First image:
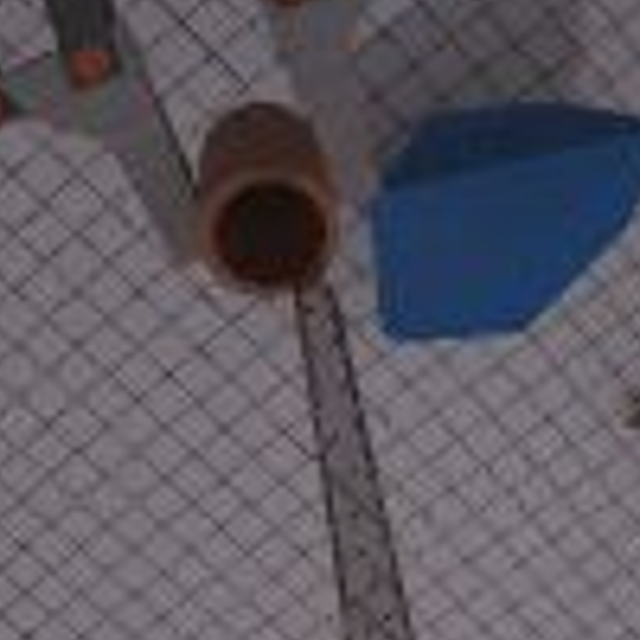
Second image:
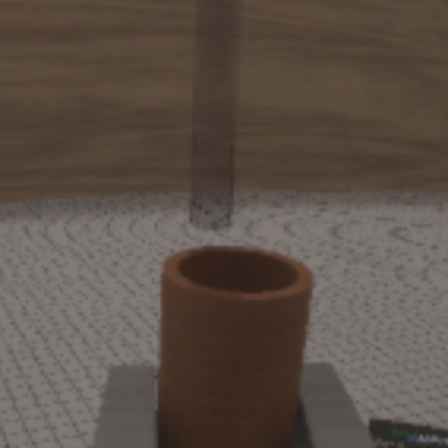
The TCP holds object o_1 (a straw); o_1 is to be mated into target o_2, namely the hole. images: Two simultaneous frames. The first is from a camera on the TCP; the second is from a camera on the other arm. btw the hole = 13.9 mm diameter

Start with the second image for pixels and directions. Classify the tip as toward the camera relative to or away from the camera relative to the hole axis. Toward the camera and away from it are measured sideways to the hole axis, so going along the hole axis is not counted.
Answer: Away
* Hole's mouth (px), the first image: [269, 234]
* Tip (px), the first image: [314, 295]
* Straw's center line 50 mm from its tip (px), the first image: [347, 468]
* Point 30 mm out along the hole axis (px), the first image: [279, 325]
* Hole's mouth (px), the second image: [238, 269]
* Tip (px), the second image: [210, 223]
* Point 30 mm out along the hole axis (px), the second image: [255, 1]
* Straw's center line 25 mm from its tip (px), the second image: [218, 19]
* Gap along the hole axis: 2.8 mm
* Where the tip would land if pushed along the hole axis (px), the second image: [209, 245]
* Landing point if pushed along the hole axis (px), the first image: [312, 287]
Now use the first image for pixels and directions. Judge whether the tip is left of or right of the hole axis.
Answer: Right
